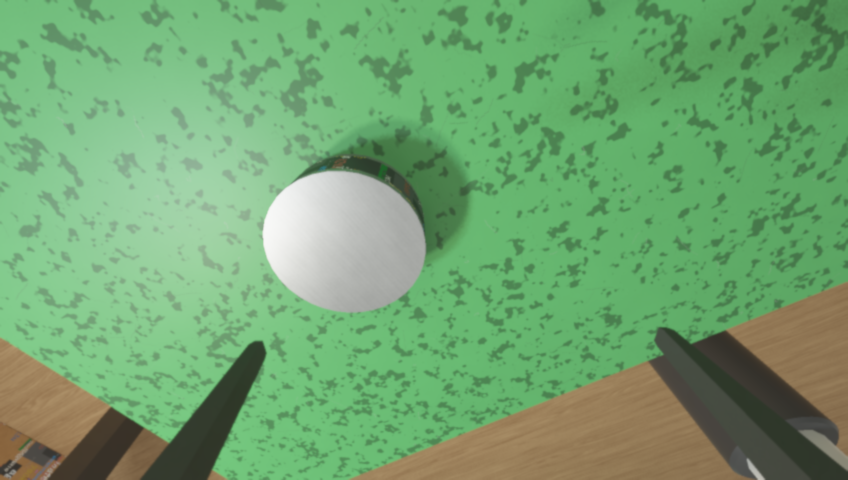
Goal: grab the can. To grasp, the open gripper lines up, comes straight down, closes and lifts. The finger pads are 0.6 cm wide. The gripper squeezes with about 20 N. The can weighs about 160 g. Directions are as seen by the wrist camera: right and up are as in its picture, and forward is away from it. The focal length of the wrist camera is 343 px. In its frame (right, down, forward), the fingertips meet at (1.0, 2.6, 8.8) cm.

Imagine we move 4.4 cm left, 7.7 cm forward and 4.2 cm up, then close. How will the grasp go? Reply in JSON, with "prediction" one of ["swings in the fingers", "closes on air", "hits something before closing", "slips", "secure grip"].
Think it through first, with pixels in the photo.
Open fingertips: (248, 209) and (458, 203)
Their height above the table: 4.0 cm
Way in: clear.
Between the pads: nothing. They close 0.5 cm short of it.
Answer: {"prediction": "closes on air"}

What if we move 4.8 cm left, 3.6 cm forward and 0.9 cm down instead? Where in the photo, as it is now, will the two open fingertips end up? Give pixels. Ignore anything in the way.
(179, 339) and (457, 330)
